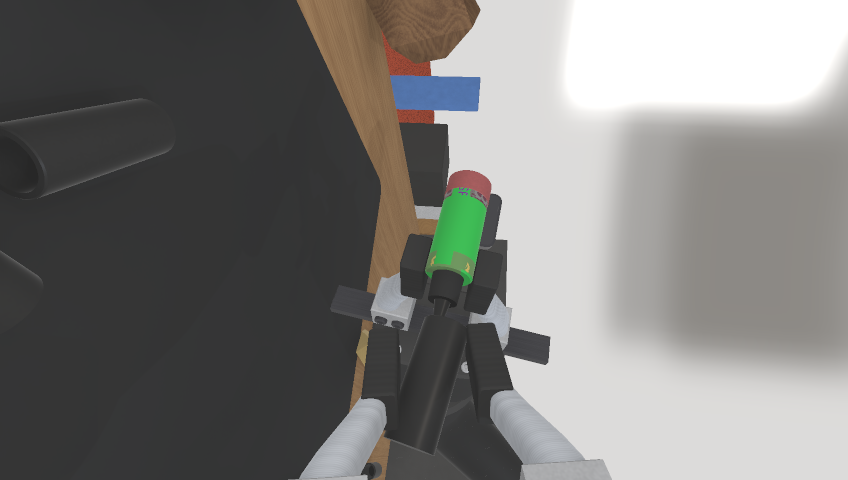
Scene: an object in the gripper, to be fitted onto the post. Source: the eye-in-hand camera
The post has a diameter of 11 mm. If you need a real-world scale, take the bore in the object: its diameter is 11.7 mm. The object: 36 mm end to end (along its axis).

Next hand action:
Swing the object's tail end 4.7° to the right, pivoting on its leading end. Shift the object 3.1 mm to the left and 1.5 mm away from the viewer. Then guide it straight on.
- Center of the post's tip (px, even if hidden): (438, 319)
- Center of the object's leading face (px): (446, 324)
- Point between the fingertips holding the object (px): (432, 342)
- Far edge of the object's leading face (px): (445, 331)
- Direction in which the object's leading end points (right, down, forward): [0.31, -0.82, 0.48]
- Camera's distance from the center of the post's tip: 13.3 cm
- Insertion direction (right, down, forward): [0.23, -0.85, 0.48]
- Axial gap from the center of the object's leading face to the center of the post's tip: 1.5 mm
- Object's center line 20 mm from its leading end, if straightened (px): (432, 389)
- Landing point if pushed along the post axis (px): (447, 320)
